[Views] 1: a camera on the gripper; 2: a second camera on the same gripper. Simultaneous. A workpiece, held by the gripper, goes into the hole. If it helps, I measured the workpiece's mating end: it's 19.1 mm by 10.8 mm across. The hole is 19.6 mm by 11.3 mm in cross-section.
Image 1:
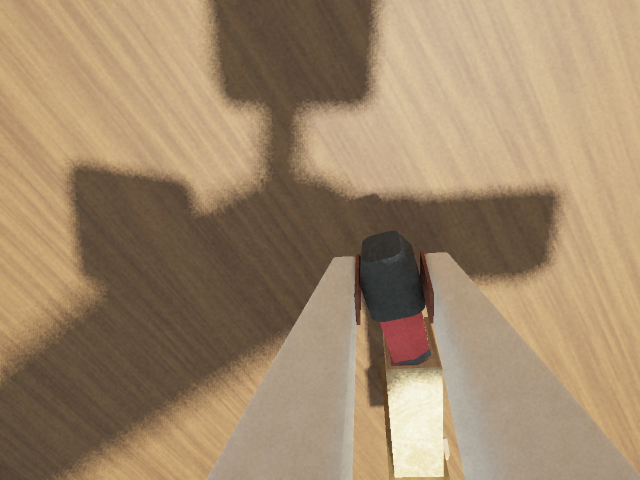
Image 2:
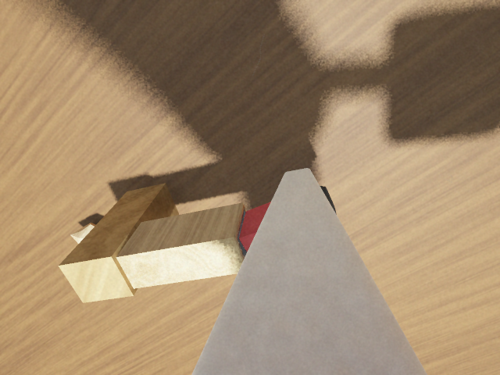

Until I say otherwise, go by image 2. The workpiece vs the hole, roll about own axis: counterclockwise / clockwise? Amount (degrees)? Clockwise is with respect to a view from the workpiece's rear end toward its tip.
clockwise, 1°

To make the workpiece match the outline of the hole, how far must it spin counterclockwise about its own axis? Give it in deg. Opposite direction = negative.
1

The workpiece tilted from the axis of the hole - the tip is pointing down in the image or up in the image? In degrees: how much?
down, 9°

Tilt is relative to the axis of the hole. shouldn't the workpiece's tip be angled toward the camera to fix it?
yes

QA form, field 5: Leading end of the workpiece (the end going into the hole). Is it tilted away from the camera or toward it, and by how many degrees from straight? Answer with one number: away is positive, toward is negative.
7°

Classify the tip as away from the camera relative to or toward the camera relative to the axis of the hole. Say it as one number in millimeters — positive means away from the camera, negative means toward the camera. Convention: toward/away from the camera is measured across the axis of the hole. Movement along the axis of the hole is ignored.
0.0
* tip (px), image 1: (409, 338)
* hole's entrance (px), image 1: (409, 341)
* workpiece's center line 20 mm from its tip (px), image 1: (393, 285)
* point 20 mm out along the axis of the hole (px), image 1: (406, 286)
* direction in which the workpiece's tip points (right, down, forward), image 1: [0.32, 0.85, 0.41]
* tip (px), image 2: (248, 235)
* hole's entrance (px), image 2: (245, 235)
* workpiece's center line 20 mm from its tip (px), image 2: (296, 218)
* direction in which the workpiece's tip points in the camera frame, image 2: [-0.88, 0.36, 0.30]
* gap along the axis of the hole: 1.2 mm
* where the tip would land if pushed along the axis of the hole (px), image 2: (245, 235)
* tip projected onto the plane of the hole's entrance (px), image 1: (409, 341)

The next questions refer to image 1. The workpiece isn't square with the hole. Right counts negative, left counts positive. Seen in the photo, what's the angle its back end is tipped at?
11°
